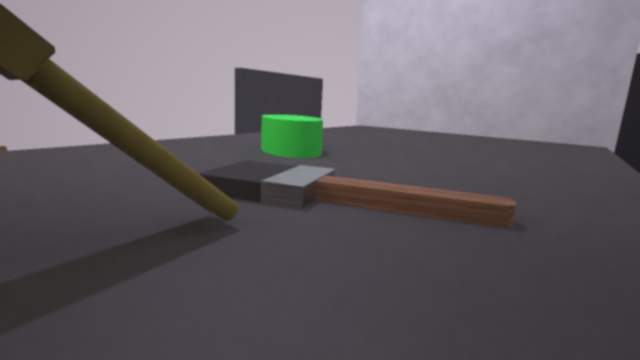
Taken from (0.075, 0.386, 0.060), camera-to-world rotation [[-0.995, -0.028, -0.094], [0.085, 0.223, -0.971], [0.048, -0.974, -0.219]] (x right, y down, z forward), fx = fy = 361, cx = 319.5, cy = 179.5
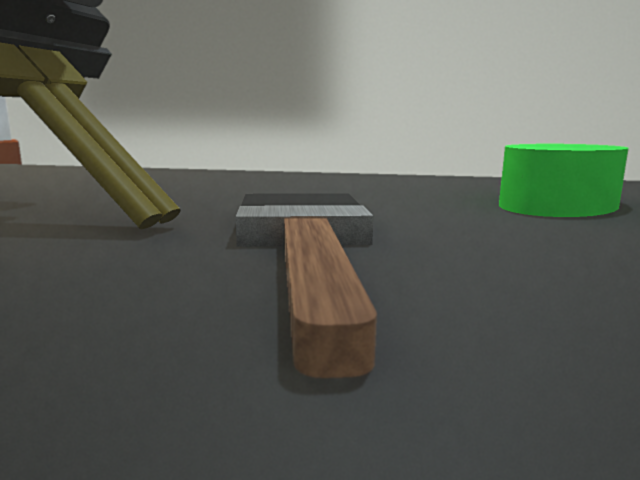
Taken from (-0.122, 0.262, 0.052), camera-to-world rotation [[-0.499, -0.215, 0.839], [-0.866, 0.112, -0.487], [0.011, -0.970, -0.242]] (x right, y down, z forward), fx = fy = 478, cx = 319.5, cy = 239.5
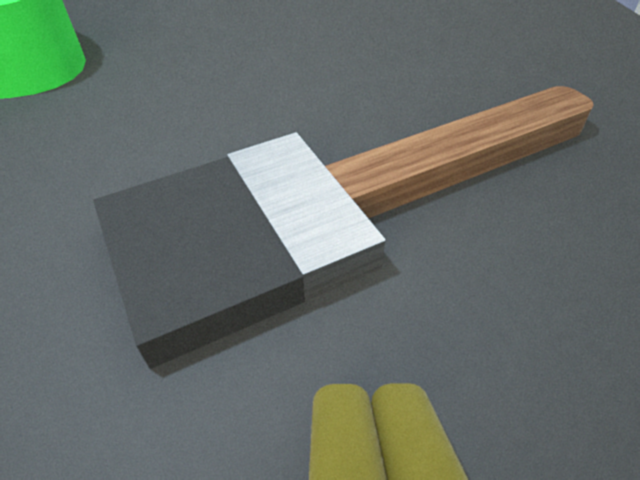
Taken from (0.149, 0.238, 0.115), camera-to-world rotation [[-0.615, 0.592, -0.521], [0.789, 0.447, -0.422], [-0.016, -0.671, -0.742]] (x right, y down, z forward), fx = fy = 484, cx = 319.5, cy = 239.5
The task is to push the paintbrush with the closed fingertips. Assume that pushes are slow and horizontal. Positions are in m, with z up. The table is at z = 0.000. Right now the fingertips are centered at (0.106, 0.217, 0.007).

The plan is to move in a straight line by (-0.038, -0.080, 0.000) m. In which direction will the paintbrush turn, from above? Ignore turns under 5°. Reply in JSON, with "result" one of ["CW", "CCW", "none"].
{"result": "CW"}

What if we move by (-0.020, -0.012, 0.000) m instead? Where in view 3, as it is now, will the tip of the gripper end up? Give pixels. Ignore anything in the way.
(374, 319)

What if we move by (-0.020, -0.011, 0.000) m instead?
(377, 319)
